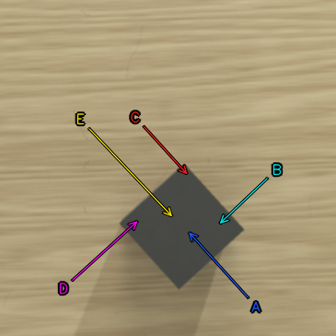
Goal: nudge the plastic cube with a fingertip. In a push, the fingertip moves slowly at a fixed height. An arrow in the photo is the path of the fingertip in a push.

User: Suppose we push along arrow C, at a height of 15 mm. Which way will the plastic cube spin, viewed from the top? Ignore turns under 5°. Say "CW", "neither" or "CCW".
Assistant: CW
